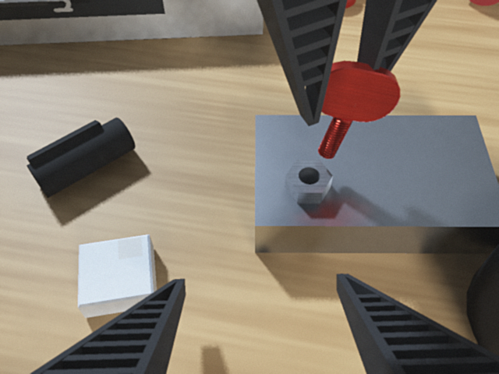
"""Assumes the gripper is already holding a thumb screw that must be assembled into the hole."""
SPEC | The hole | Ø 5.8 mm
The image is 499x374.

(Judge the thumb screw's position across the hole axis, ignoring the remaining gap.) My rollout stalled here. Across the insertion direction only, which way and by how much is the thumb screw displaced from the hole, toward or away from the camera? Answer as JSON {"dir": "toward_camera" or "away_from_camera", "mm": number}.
{"dir": "away_from_camera", "mm": 6.1}
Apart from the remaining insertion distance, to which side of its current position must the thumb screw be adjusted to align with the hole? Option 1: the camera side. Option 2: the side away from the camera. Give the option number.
1
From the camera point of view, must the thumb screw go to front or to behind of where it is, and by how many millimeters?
To front, 6.1 mm
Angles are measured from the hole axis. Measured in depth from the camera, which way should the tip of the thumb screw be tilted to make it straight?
Away from the camera
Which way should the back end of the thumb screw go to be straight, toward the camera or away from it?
Toward the camera, by 10°.
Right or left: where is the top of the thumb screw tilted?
right
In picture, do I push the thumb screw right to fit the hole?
No
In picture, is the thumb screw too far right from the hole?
Yes
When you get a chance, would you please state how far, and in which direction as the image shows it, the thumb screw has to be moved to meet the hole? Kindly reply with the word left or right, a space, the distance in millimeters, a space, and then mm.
left 3.5 mm
